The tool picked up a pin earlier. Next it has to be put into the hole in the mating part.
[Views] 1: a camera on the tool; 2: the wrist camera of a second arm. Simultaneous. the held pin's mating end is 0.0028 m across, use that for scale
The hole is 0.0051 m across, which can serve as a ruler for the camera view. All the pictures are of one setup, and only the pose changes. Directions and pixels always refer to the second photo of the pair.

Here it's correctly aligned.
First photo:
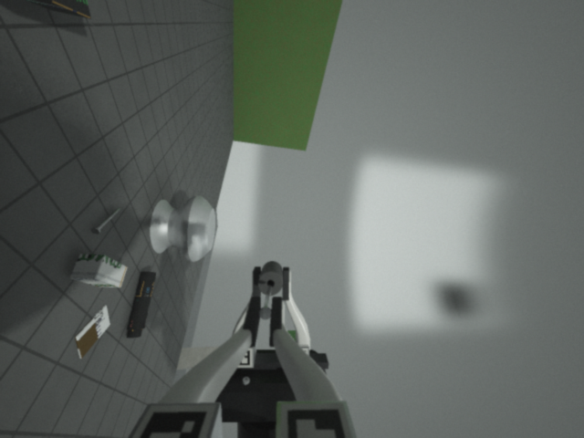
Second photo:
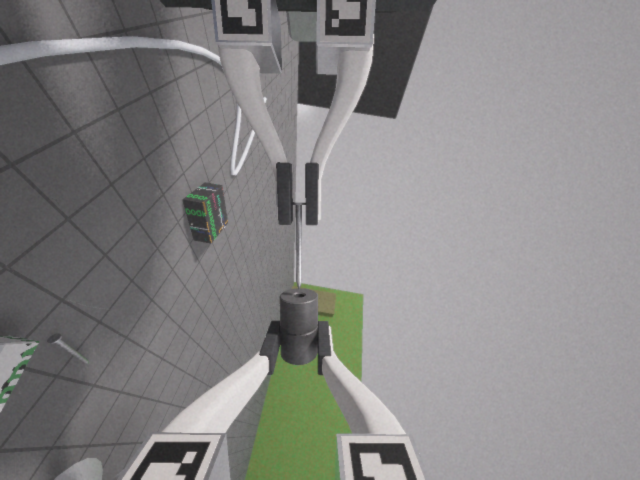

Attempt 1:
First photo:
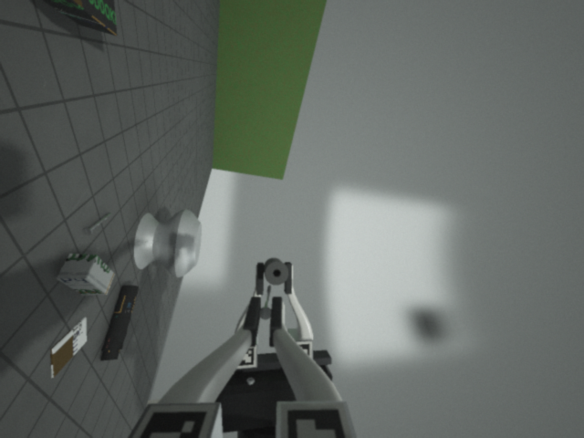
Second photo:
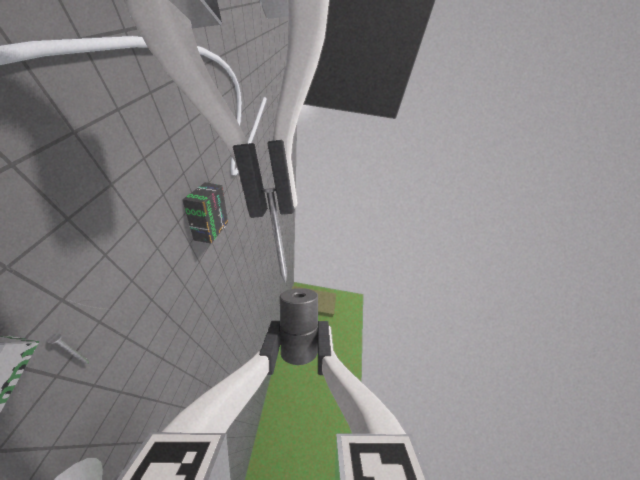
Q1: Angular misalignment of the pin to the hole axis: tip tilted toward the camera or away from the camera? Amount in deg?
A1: 8° away

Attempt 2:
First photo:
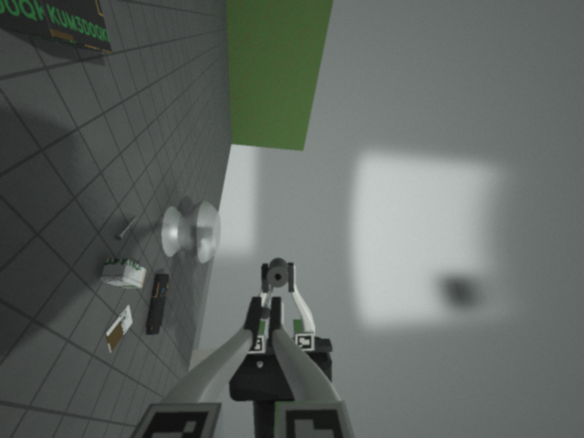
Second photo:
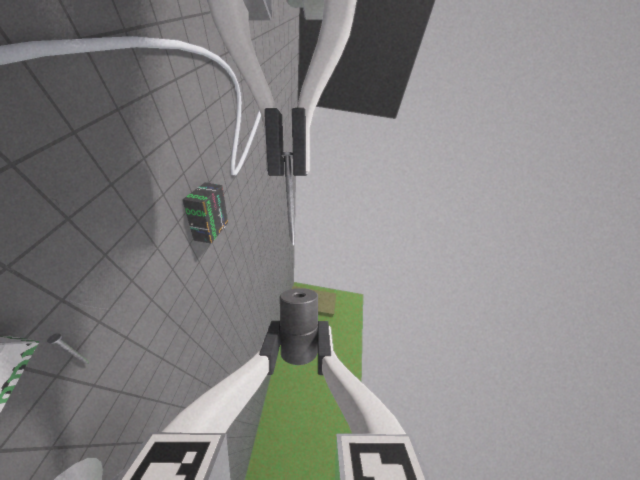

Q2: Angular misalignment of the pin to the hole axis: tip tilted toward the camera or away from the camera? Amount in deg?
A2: 1° toward

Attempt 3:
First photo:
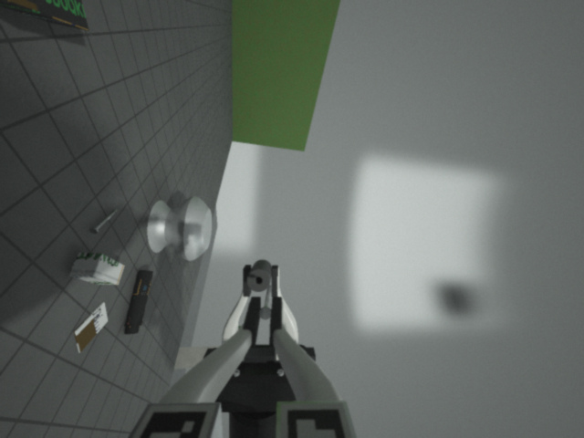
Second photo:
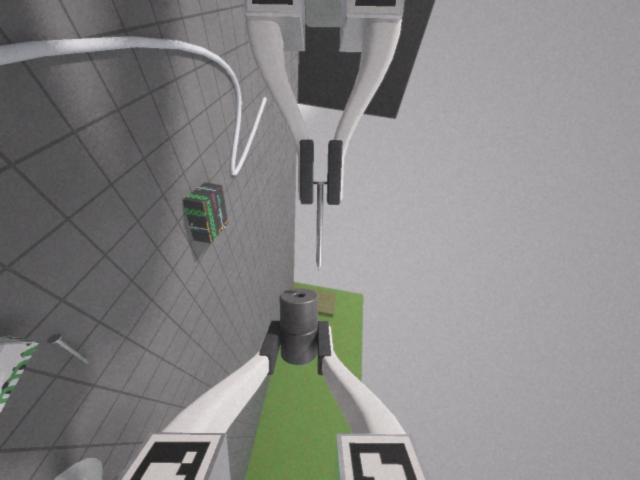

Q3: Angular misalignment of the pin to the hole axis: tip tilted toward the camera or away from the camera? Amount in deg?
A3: 0°
